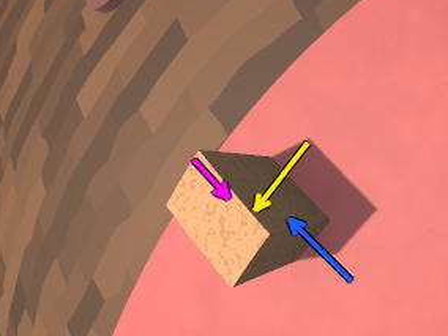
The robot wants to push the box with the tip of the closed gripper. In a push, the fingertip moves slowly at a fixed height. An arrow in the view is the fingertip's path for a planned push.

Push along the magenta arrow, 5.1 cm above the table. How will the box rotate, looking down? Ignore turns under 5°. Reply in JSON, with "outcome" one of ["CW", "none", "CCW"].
{"outcome": "none"}
